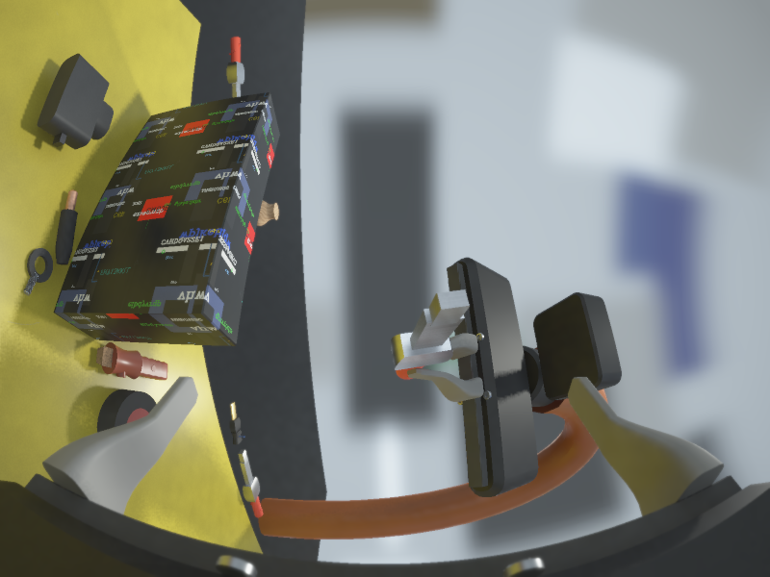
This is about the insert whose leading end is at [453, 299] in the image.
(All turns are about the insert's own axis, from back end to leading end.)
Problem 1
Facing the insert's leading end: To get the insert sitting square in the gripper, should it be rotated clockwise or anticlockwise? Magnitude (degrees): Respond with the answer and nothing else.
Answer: Clockwise, 7 degrees
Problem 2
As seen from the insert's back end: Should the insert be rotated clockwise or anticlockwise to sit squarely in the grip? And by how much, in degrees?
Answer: Anticlockwise, 7 degrees
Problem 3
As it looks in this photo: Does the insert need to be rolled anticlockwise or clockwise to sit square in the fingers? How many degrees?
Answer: Clockwise, 7 degrees
